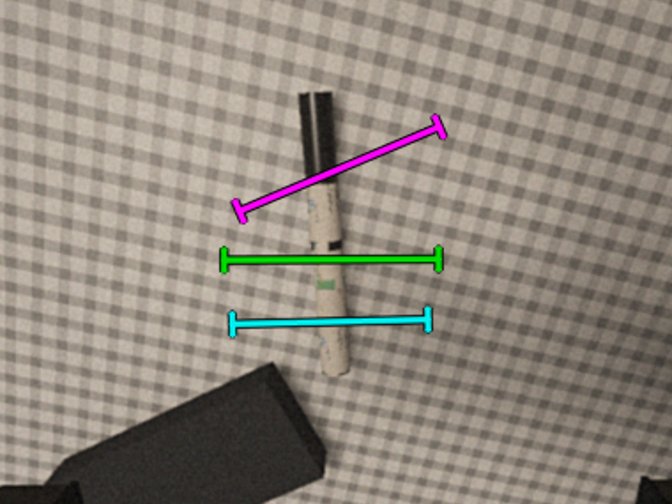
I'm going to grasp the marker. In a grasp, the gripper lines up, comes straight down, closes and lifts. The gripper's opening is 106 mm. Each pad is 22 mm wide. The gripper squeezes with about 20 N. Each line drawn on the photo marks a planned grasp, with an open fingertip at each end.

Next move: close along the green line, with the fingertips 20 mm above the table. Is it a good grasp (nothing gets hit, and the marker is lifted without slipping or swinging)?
No
